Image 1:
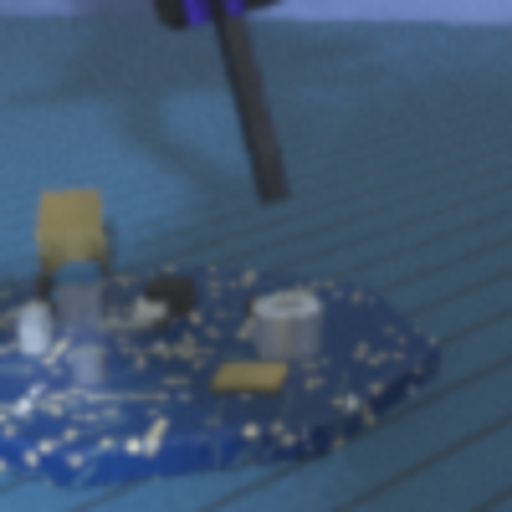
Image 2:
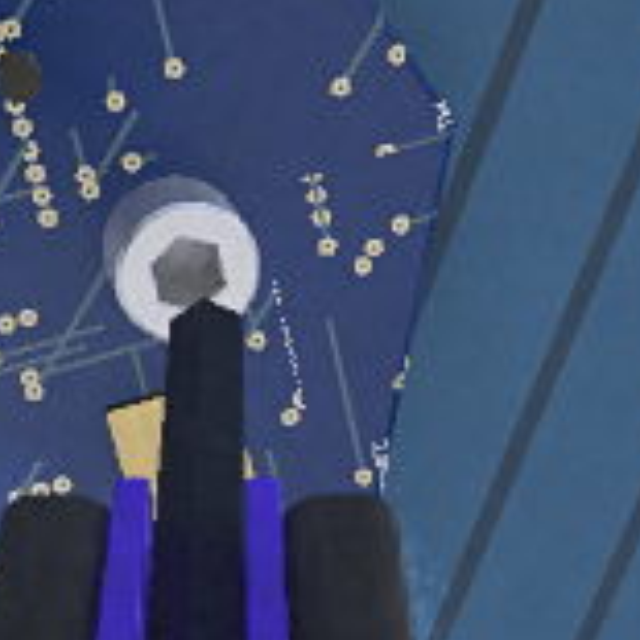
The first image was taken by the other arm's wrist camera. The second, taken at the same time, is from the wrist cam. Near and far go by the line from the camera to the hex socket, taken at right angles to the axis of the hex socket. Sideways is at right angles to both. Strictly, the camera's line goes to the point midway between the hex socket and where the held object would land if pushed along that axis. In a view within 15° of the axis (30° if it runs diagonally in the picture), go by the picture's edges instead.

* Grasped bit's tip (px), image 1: (275, 199)
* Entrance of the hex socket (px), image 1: (286, 303)
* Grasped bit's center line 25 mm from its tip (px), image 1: (234, 38)
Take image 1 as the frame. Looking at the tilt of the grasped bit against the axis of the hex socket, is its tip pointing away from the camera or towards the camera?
Towards
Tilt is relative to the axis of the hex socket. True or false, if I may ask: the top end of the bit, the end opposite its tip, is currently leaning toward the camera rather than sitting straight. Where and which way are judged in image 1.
False
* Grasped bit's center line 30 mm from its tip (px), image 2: (198, 565)
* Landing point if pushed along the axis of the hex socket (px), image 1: (280, 300)
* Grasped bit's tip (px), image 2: (207, 333)
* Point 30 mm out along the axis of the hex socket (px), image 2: (278, 435)
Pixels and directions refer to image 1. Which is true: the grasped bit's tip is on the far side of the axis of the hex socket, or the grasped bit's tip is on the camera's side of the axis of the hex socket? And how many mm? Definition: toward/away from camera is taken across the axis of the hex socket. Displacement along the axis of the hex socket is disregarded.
Far side, 2.0 mm
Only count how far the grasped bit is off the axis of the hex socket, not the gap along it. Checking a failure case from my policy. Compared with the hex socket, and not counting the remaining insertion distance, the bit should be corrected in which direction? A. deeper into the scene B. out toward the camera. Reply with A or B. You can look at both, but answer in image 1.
B
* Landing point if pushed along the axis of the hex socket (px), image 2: (166, 256)
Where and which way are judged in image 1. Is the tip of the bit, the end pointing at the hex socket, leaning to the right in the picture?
Yes
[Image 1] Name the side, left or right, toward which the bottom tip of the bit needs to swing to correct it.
left
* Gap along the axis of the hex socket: 16.1 mm
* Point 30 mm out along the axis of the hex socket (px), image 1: (278, 110)
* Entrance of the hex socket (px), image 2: (189, 275)
